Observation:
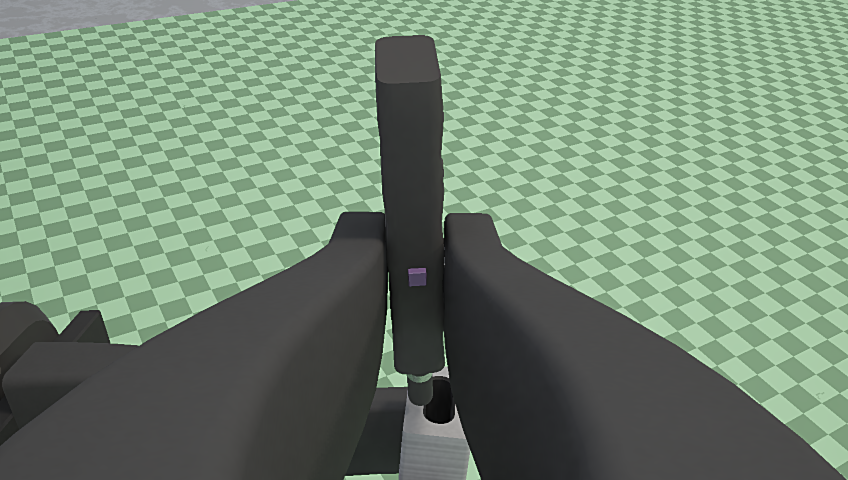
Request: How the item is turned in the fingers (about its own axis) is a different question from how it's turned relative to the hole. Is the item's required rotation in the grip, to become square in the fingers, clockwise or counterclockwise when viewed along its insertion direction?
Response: Clockwise
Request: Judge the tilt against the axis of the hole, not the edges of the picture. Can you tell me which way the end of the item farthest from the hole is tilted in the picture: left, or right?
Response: Left
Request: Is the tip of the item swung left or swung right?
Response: It's swung right.
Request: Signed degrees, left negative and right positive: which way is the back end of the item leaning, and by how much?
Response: -5.0°
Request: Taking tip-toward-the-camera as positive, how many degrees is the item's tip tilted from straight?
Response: -12.8 degrees
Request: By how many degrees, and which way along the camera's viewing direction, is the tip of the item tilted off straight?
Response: 12.8° away from the camera
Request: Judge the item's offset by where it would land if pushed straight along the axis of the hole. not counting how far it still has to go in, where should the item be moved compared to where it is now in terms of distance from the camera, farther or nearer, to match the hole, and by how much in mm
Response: farther, 0.8 mm
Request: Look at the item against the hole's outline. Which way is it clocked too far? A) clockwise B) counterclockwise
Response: B
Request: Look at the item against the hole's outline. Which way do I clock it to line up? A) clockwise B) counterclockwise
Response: A
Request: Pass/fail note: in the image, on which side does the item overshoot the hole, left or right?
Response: Left
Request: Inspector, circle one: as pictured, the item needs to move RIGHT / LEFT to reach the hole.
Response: Right
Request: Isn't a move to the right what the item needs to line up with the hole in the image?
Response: Yes
